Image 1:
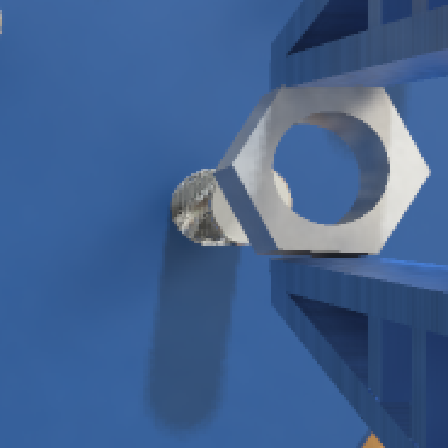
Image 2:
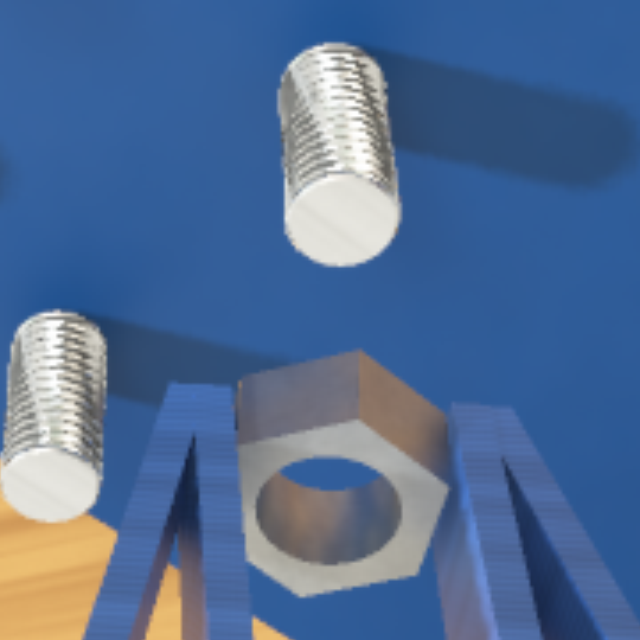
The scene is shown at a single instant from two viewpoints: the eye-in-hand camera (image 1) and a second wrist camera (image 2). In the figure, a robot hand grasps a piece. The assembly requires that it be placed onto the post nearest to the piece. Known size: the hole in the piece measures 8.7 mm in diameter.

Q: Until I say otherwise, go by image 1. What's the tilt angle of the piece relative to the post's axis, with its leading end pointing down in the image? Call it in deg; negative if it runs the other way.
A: 4
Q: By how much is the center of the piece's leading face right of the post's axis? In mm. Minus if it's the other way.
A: -1.3
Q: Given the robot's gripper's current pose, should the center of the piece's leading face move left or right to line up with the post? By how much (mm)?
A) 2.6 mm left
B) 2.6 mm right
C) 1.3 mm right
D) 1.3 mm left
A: C
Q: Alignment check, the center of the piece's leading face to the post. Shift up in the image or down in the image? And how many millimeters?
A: Down, 1.6 mm
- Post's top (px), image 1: [250, 203]
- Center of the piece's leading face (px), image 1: [304, 177]
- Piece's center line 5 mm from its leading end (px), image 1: [323, 170]
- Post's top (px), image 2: [343, 223]
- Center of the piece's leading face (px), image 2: [331, 438]
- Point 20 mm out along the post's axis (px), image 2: [359, 411]
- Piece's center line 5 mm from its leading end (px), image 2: [329, 491]
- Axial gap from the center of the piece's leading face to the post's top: 21.3 mm
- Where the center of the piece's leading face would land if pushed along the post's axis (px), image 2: [317, 235]
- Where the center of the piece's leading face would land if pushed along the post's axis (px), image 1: [237, 187]
